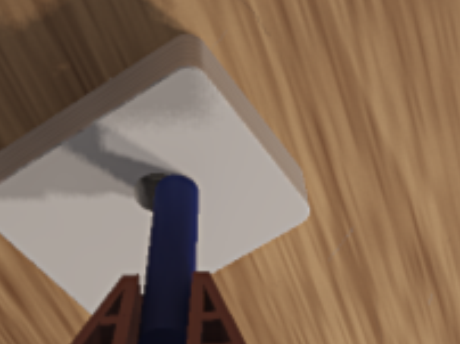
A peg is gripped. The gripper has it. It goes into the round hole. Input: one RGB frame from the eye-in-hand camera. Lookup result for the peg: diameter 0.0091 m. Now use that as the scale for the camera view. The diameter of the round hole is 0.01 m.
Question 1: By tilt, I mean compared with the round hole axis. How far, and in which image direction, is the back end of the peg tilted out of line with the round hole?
2° to the left
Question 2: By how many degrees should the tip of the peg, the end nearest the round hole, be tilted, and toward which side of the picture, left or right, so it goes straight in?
2° to the left
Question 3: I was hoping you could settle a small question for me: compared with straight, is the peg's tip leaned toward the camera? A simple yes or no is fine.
No
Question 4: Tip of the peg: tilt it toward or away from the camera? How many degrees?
Toward, 3°
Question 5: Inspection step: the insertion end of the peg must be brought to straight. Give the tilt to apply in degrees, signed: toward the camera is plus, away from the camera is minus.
3°
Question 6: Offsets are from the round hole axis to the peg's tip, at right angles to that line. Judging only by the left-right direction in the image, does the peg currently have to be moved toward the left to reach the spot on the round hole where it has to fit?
Yes
